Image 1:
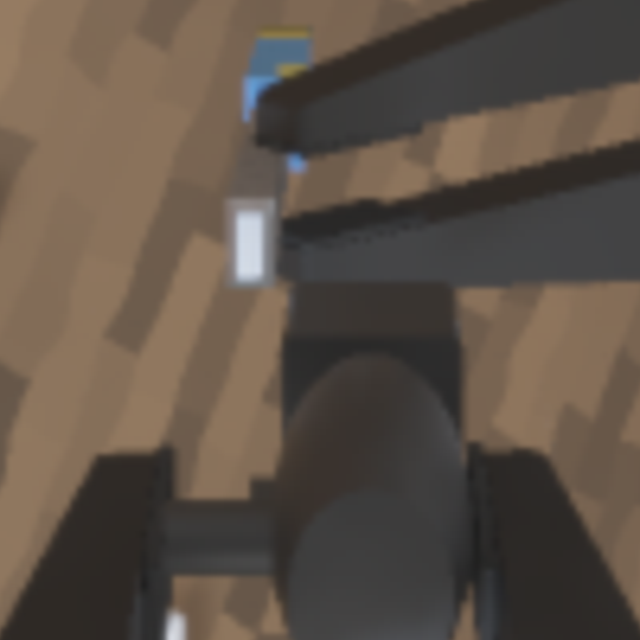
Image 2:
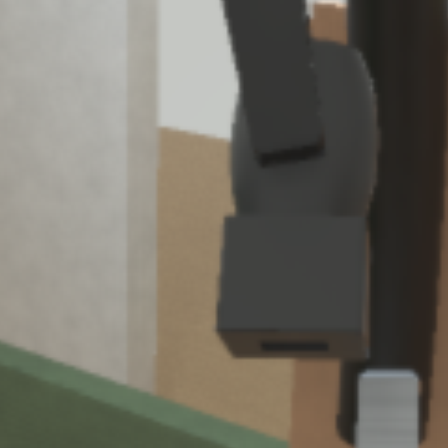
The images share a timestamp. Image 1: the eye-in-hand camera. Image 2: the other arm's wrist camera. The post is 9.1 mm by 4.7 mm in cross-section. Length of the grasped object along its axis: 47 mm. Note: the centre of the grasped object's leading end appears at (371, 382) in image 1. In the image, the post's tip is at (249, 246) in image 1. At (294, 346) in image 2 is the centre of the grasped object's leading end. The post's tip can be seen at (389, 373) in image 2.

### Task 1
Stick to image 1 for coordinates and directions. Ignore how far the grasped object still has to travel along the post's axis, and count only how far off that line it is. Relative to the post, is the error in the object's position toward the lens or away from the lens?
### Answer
Away from the lens
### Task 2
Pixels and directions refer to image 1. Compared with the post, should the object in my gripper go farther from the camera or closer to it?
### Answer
It should go closer to the camera.
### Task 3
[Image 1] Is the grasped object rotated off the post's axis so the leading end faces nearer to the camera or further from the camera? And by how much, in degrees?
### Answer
nearer, 1°
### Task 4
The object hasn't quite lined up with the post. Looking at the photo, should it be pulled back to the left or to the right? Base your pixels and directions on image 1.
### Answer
It should be pulled back to the left.
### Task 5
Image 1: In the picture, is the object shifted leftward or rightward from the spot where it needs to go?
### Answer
It's shifted rightward.
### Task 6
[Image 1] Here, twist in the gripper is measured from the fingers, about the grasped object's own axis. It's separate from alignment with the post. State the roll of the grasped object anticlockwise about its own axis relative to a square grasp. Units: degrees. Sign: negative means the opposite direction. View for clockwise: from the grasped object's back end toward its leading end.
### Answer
0
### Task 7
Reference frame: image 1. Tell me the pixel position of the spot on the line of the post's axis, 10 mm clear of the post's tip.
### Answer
(243, 273)
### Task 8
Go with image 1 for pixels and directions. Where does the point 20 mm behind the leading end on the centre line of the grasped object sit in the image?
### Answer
(371, 458)
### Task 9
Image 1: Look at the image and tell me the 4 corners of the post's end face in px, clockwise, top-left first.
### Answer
(237, 213), (261, 213), (260, 279), (237, 279)
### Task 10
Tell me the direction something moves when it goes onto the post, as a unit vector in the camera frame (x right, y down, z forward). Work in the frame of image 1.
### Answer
[0.00, -0.15, 0.99]
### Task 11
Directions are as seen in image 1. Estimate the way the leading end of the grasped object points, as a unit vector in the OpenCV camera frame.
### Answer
[0.02, -0.17, 0.99]
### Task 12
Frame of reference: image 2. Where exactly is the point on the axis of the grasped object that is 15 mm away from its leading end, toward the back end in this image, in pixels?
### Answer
(299, 249)
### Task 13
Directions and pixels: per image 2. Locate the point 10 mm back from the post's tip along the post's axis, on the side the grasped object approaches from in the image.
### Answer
(391, 310)
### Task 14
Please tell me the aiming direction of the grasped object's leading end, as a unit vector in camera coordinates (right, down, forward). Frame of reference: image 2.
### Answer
[-0.02, 0.94, -0.33]
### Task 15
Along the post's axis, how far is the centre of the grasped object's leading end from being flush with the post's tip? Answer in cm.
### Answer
0.1 cm
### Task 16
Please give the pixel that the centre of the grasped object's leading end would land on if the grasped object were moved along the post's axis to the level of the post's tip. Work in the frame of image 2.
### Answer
(294, 352)
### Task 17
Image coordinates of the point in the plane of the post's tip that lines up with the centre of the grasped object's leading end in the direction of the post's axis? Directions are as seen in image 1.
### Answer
(371, 378)
